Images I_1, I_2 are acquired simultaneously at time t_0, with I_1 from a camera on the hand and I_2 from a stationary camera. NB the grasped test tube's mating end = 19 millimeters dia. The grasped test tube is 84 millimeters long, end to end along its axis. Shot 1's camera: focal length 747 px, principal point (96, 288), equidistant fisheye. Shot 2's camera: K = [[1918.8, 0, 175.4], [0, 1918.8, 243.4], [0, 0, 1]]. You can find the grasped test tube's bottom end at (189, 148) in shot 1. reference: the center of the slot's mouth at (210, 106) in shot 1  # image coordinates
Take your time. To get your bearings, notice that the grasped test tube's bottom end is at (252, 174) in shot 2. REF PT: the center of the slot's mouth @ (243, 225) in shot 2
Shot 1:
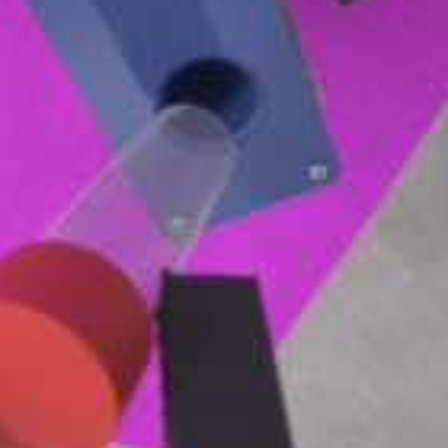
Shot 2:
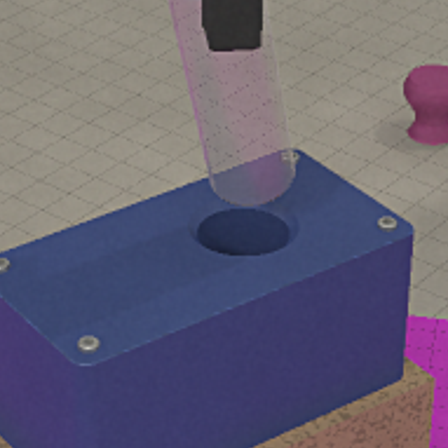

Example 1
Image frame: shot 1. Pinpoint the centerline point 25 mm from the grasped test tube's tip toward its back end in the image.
(158, 193)
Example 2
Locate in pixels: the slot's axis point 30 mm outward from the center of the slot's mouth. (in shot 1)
(229, 182)
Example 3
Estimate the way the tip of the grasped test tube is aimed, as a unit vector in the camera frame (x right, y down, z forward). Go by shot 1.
[0.33, -0.47, 0.82]
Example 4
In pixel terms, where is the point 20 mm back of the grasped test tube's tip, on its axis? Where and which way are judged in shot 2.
(240, 116)
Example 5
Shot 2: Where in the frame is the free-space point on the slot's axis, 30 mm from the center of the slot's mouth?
(245, 109)
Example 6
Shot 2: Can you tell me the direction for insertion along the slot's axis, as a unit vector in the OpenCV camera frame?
[0.00, 0.84, 0.55]
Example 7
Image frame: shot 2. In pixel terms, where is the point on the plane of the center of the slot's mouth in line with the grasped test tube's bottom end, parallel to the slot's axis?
(251, 240)
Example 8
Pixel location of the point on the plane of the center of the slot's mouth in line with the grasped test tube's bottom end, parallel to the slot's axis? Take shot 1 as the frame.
(182, 108)
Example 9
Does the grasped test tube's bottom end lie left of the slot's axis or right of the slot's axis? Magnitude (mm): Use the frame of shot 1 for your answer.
6.3 mm left
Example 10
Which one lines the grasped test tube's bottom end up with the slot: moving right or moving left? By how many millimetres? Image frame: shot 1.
6.3 mm right
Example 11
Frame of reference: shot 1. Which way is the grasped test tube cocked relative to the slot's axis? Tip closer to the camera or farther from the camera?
farther
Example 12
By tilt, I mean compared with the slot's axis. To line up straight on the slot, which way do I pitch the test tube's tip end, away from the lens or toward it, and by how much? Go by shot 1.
Toward the lens, 16.8°
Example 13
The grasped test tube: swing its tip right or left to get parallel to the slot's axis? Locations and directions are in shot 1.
left
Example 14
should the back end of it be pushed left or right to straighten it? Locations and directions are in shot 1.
right
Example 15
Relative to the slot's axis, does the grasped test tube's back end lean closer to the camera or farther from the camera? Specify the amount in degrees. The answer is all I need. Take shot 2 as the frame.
20.9 degrees closer
